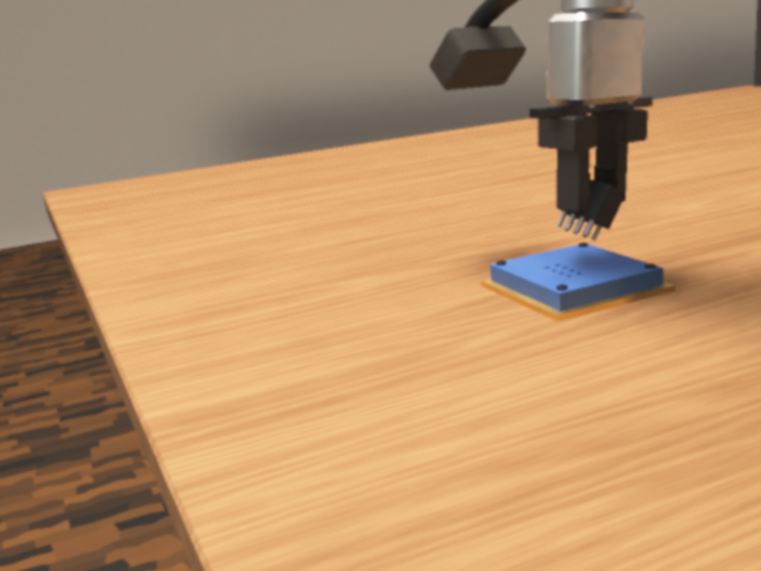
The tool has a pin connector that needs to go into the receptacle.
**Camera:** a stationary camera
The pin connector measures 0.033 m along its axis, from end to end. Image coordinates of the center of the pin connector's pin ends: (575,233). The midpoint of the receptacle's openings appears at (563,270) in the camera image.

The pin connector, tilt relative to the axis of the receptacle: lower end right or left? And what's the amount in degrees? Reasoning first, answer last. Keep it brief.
Lower end at (575,233)
30 mm back along its center line: (596,189)
If it were straight, that would be at (574,185)
The difference has a component of 22.2 px right
At about 1.63 px/mm, that's 22.2 / 1.63 = 13.6 mm
Its back end leans asin(13.6 / 30) = 27° that way, so its lower end points left
Answer: left, 27°
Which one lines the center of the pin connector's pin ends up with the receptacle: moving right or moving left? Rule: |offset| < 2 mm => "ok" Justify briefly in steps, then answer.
Lower end at (575,233), receptacle at (563,270)
Gap along the axis ≈ 18.6 mm
Pushed straight in, it lands at (576,261)
Its miss has a component of 13.2 px right
Scale that way ≈ 1.61 px/mm
Offset = 13.2 / 1.61 = 8.2 mm
Answer: left
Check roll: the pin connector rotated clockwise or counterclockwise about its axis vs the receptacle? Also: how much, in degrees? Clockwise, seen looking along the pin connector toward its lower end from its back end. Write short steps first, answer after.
Across its lower end, its midline runs from (560,228) to (591,238)
Matched to the receptacle, that would run from (563,229) to (588,236)
So it's rolled about 13° counterclockwise
Answer: counterclockwise, 13°
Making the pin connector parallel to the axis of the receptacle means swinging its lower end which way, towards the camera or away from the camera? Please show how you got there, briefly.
If it were straight, the pin connector would be seen about 76° from end-on
It's seen about 97° from end-on
Its back end leans 97 - 76 = 21° away from the camera, so its lower end points towards the camera
Answer: away
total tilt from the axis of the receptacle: 34°
